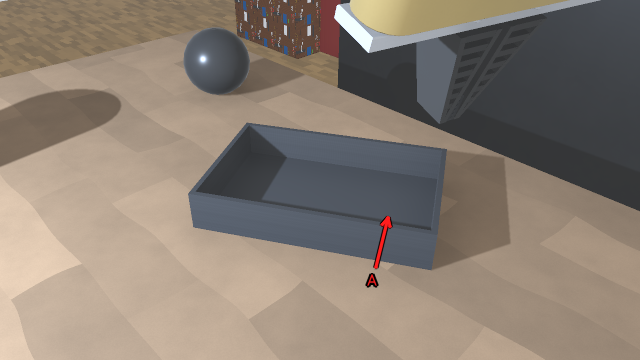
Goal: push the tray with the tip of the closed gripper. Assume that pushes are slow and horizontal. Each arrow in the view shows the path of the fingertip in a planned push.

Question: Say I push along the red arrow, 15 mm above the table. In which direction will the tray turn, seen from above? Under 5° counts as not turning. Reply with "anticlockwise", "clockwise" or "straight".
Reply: anticlockwise
